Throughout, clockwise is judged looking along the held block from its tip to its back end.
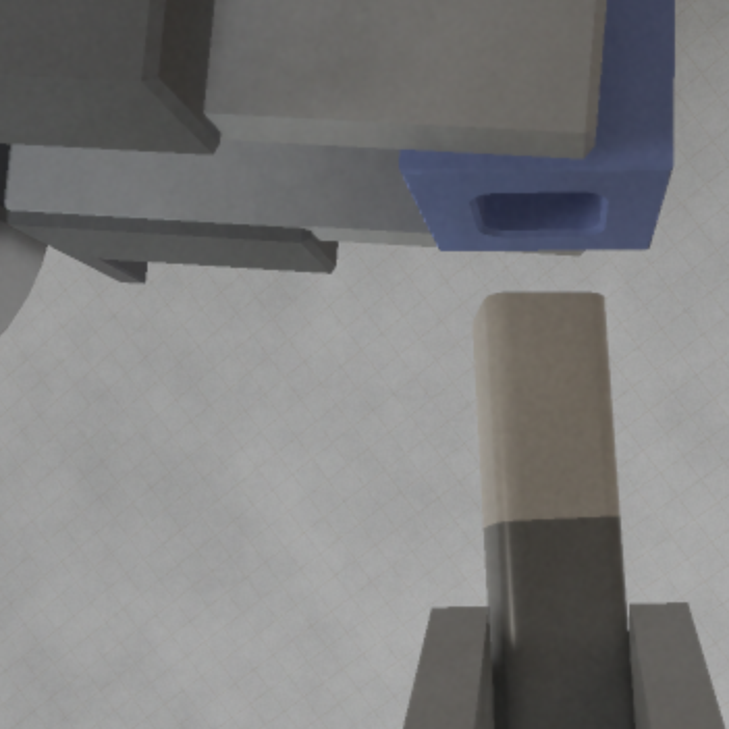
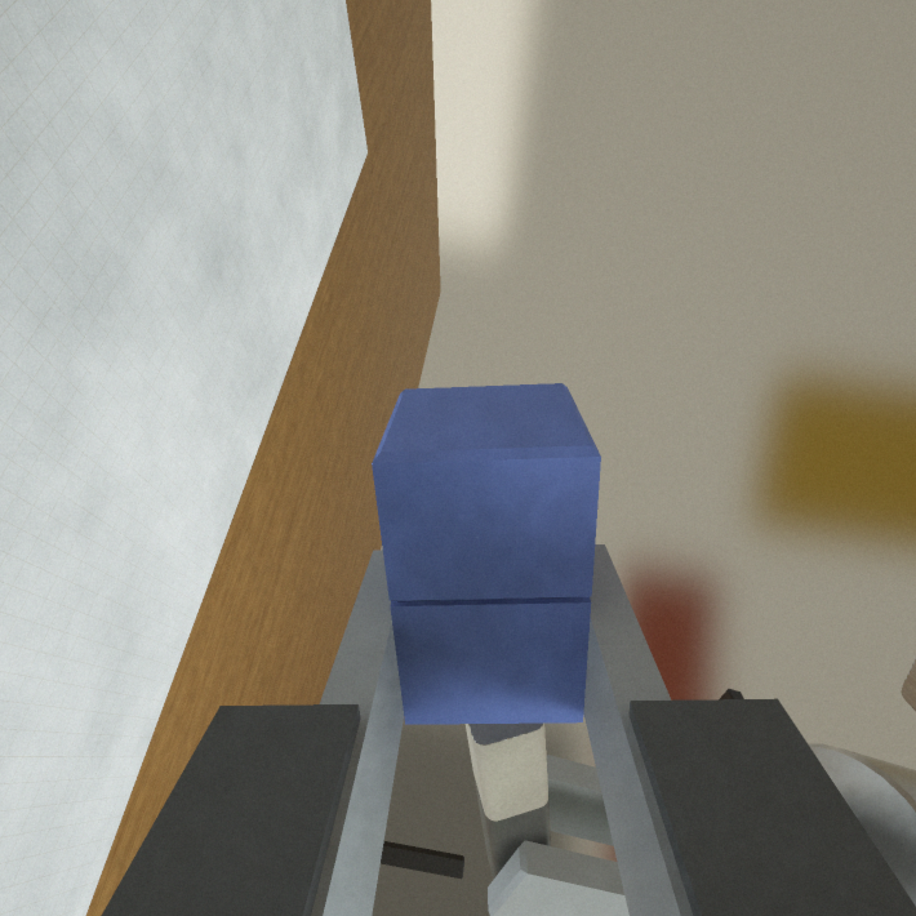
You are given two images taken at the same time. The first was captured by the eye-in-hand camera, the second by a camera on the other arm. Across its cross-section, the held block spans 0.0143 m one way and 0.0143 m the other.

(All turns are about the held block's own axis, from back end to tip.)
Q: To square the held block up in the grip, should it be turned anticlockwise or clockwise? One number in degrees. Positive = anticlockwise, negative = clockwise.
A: -14
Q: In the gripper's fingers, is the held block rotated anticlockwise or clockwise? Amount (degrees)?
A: 14° anticlockwise
